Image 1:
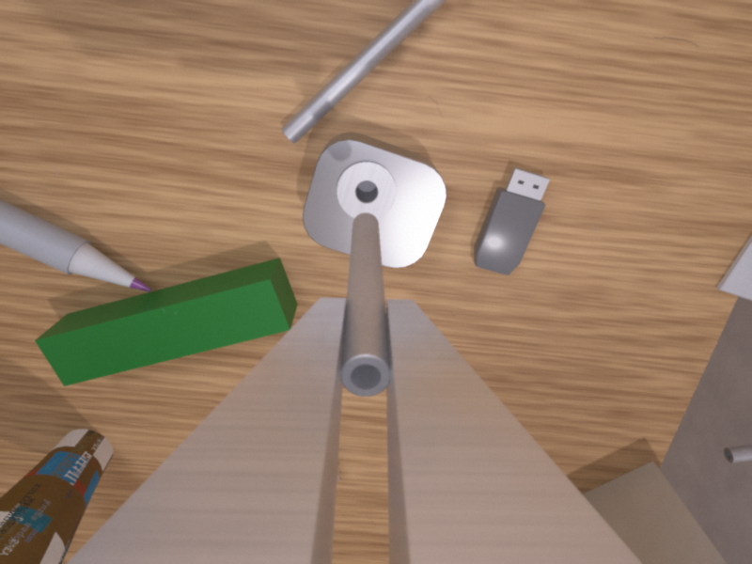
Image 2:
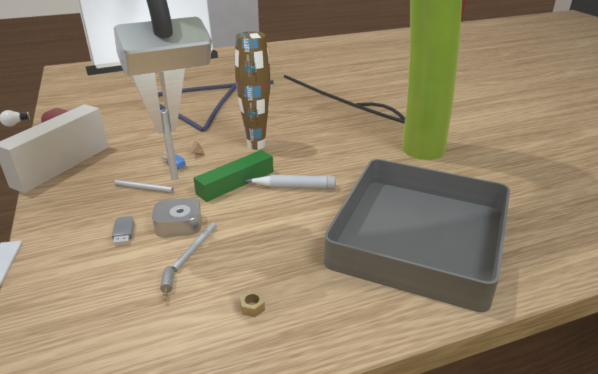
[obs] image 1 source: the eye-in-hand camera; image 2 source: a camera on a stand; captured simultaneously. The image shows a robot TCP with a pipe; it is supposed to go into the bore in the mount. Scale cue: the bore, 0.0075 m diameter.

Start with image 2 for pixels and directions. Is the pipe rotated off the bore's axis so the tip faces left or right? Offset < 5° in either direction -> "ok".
ok
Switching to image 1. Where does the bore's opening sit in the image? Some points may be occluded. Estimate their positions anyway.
(366, 192)
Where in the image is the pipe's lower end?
(365, 225)
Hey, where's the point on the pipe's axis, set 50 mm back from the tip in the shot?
(365, 307)
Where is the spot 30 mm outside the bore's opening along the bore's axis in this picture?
(366, 216)
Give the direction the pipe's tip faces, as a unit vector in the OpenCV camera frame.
[-0.02, -0.41, 0.91]
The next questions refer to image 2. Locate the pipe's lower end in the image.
(174, 178)
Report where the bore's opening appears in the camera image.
(180, 210)
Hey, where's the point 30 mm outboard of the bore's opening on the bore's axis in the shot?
(176, 185)
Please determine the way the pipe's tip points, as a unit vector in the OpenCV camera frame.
[0.01, 0.84, 0.54]
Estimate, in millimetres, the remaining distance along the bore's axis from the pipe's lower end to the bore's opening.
38.3 mm
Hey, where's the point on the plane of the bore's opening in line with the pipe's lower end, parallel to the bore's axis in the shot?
(180, 210)
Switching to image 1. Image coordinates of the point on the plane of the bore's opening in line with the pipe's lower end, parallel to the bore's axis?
(366, 192)
